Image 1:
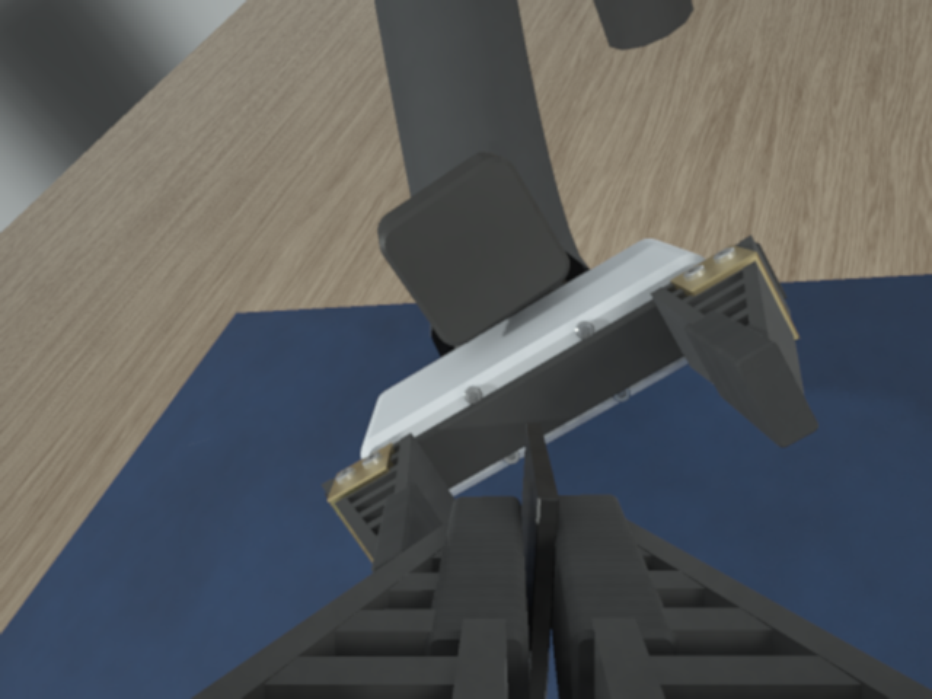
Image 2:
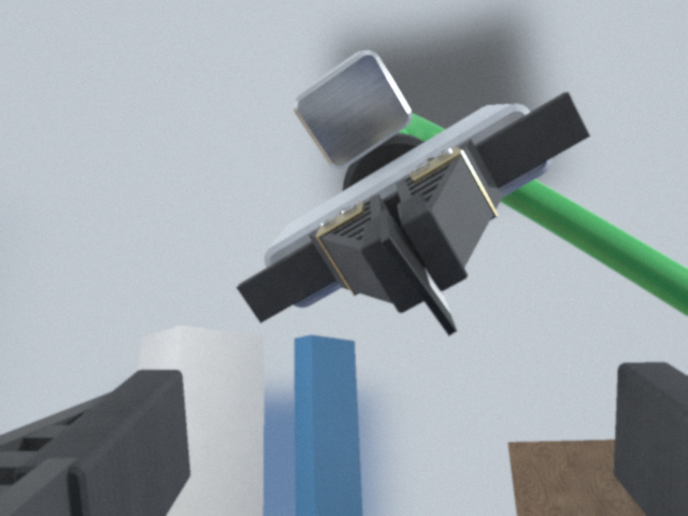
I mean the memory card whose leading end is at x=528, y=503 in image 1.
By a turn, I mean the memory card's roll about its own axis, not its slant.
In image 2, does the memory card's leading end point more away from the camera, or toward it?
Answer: Toward
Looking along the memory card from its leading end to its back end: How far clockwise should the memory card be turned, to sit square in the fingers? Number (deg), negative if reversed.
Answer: 4
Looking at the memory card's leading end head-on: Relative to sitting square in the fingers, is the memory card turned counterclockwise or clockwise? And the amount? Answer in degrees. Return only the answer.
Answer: 4° counterclockwise
